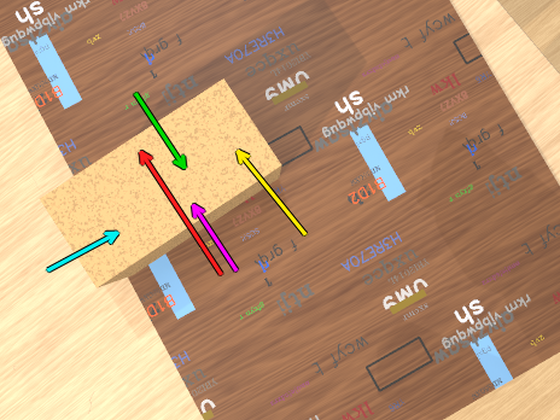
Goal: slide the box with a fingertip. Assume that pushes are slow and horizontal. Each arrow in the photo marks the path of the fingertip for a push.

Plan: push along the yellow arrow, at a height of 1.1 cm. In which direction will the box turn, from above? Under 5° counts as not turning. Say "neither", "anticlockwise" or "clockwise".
anticlockwise
